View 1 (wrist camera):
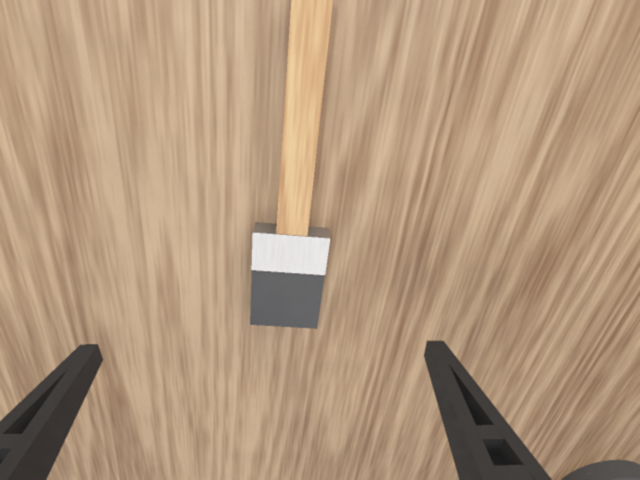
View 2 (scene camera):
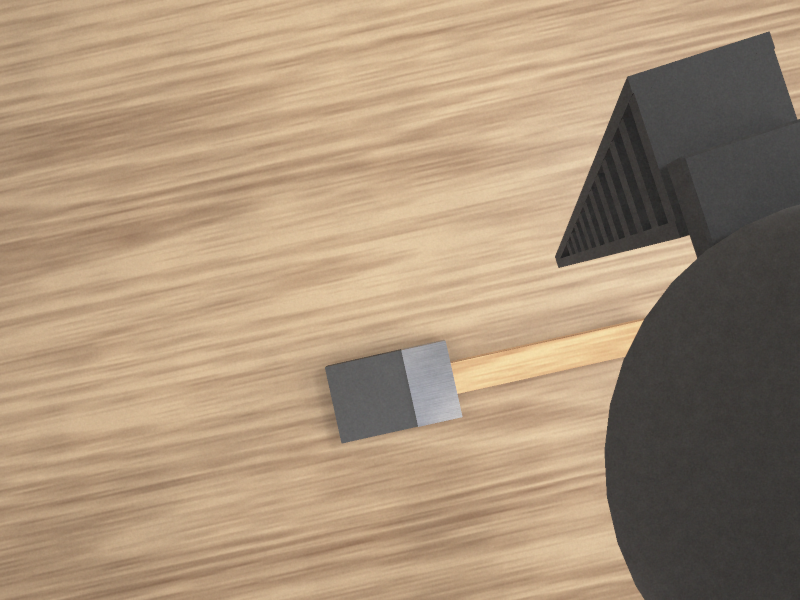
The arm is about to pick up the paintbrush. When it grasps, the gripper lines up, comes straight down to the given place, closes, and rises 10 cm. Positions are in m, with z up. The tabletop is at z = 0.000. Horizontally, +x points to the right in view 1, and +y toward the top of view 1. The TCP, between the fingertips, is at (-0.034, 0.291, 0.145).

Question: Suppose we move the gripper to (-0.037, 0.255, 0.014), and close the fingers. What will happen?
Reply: The fingers miss it, and close on air.

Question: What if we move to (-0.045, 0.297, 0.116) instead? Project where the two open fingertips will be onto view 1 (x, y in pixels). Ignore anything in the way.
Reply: (99, 268) and (369, 267)

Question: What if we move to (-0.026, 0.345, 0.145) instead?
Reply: (67, 142) and (501, 145)
